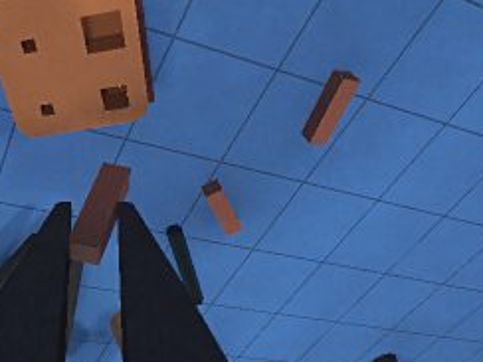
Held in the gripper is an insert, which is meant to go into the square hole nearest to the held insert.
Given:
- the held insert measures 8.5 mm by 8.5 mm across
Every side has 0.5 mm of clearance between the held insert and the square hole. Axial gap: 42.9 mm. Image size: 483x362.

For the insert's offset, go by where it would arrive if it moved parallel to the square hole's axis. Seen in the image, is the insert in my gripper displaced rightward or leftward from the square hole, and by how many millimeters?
Leftward, 1.2 mm
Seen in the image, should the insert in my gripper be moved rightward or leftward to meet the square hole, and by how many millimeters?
Rightward, 1.2 mm
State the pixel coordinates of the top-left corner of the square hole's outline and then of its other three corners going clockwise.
(100, 89), (126, 85), (129, 107), (104, 111)
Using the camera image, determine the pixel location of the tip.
(116, 174)
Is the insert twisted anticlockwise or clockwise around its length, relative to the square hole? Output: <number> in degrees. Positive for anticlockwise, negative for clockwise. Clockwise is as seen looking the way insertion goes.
-10
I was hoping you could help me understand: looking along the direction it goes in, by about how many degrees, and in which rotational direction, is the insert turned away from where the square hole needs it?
10° clockwise
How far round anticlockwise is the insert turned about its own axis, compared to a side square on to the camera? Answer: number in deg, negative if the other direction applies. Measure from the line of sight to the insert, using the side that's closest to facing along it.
16
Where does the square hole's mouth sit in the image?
(115, 98)
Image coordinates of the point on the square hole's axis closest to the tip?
(120, 172)
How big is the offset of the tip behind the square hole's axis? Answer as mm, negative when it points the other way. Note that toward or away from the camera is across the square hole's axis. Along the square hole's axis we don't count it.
0.8
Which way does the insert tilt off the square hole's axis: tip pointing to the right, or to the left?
Right
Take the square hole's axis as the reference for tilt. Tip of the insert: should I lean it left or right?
Left.
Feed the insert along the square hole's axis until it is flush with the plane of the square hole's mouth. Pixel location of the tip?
(112, 100)
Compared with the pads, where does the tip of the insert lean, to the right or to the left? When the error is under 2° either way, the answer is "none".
Right
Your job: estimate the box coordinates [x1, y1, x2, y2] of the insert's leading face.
[103, 161, 130, 187]
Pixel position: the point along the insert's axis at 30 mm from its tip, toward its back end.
(85, 247)
